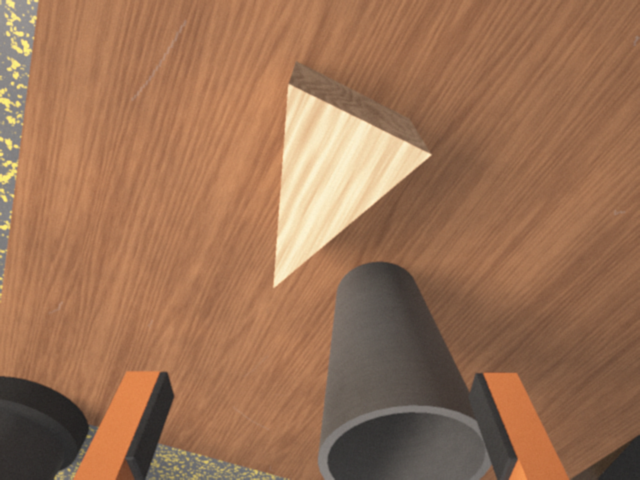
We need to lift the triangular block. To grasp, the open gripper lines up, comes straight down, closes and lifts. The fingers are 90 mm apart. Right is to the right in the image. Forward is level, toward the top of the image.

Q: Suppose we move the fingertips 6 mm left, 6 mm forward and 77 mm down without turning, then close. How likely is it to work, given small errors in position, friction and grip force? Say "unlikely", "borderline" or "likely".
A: likely

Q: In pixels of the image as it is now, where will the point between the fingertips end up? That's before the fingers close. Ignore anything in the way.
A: (309, 233)

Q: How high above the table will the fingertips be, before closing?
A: 25 mm

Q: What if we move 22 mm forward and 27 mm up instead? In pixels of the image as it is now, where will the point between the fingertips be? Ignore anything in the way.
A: (321, 417)

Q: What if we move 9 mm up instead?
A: (321, 411)

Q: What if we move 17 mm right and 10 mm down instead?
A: (373, 357)

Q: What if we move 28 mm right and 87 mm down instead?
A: (380, 233)

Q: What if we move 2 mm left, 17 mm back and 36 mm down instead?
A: (317, 338)

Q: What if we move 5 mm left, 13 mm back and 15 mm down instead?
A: (307, 373)

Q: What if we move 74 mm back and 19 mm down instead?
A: (321, 459)
